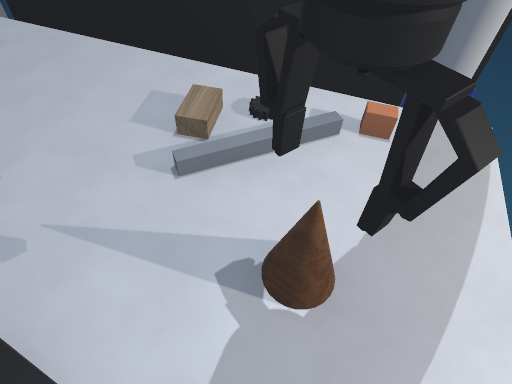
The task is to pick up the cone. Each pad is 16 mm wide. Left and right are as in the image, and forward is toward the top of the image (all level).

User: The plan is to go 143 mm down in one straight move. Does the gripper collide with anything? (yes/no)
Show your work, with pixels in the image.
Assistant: Path of the gripper's tip: [325, 182] to [296, 281]
Height above the table: 121 mm to -22 mm
After 107 mm, the body of the gripper hits the cone at [320, 201].
Answer: yes
